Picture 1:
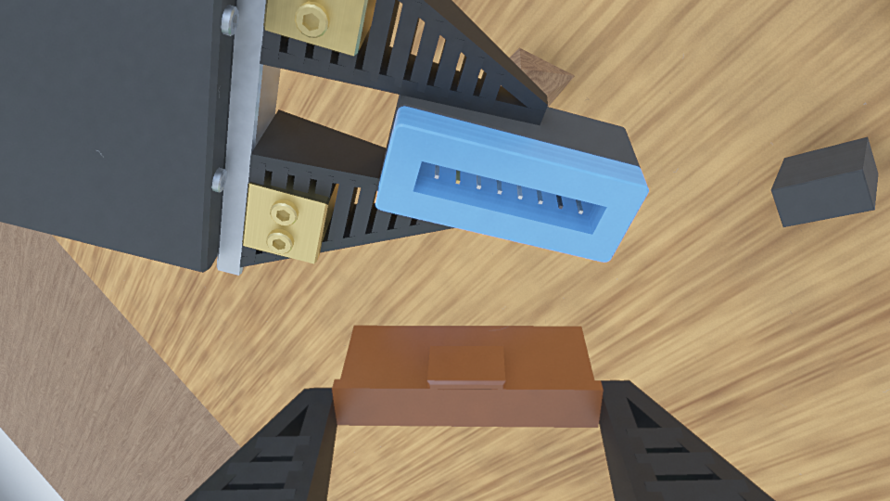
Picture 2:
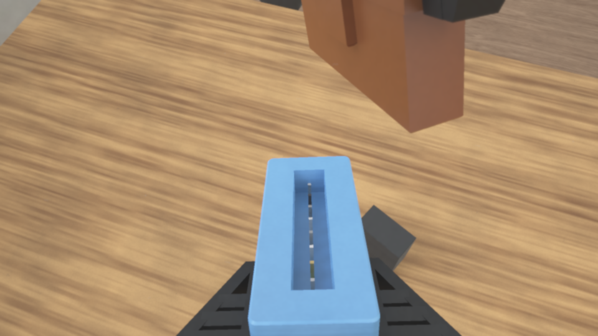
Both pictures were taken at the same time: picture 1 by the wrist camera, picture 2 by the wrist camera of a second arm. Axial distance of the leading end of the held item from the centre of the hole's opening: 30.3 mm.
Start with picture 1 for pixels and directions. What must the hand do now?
Swing the held item's rear end 9 degrees away from the camera, pivoting on its leading end. Roll it 17 degrees clockwise, as seen from its rear end. Shift the held item 9 mm right and 7 mm toward the camera. Then guide it straight in.
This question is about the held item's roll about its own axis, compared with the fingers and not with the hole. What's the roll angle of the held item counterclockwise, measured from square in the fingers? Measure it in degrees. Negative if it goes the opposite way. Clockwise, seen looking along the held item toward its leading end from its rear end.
-1
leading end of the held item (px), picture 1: (467, 341)
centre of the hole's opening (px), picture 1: (510, 199)
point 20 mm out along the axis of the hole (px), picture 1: (516, 266)
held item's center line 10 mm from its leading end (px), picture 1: (466, 382)
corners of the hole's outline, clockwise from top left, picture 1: (421, 161), (607, 207), (592, 234), (412, 191)
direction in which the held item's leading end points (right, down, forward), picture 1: [0.03, -0.50, 0.86]
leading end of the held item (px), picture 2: (369, 76)
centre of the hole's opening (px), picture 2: (310, 218)
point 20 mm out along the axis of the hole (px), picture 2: (307, 125)
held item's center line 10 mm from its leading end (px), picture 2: (362, 6)
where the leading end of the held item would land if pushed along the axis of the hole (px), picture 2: (362, 237)
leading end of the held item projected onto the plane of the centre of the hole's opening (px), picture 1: (467, 229)
